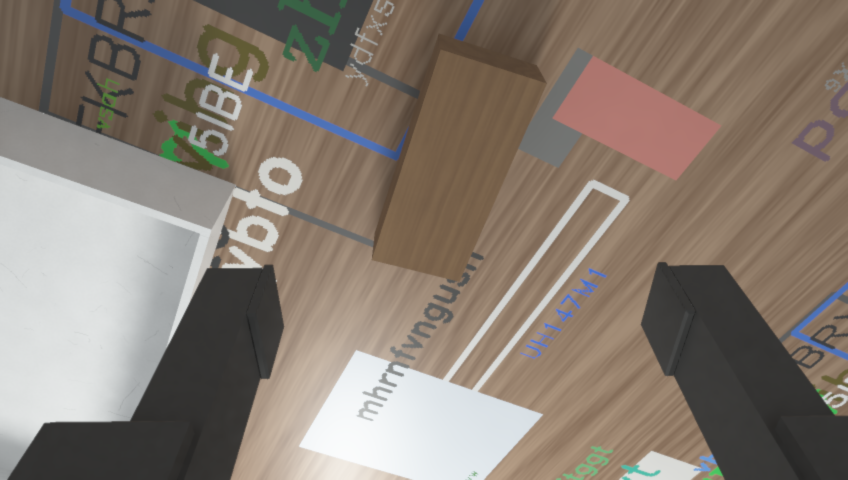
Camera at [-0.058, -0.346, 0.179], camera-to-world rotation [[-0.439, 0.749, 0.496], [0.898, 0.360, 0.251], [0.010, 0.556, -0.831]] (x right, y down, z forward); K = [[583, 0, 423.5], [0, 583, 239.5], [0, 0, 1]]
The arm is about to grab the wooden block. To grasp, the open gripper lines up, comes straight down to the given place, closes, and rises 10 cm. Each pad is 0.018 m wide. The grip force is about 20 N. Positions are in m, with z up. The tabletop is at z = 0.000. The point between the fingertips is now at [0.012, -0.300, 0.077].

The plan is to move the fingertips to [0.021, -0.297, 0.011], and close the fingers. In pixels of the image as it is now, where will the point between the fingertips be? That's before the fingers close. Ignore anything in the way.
[446, 191]

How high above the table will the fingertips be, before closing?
0.011 m

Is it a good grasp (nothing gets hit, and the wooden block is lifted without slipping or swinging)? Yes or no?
Yes

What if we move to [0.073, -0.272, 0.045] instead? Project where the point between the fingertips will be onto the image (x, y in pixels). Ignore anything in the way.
[447, 390]

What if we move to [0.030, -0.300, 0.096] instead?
[430, 408]
